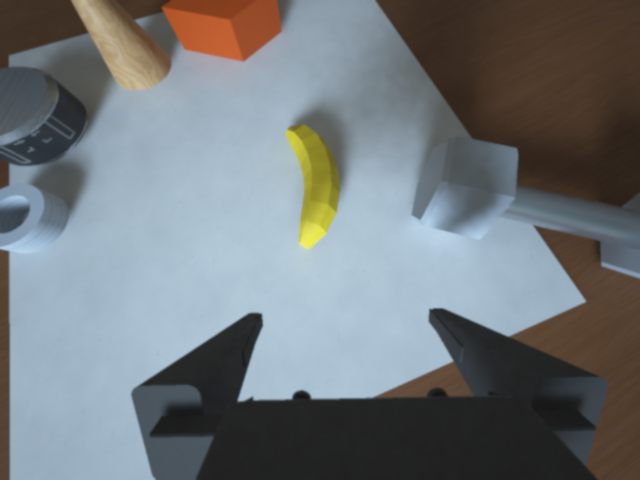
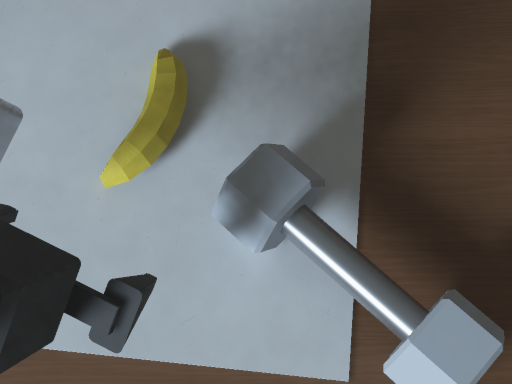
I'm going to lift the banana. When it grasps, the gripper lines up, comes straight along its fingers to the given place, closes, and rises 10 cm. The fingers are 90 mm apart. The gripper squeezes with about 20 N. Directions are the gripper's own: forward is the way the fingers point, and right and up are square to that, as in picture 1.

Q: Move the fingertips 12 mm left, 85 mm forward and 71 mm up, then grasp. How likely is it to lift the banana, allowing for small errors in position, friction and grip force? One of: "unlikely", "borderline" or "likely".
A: likely

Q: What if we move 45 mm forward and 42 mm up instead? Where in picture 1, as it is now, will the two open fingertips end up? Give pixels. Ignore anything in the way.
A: (273, 228) and (404, 223)

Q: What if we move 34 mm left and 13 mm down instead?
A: (205, 341) and (365, 338)

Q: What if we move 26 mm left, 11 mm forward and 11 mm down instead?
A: (226, 326) and (375, 322)

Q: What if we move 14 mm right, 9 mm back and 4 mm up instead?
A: (284, 321) and (464, 317)

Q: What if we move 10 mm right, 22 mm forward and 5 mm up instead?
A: (286, 291) and (429, 287)

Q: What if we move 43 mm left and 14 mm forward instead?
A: (198, 308) and (346, 304)
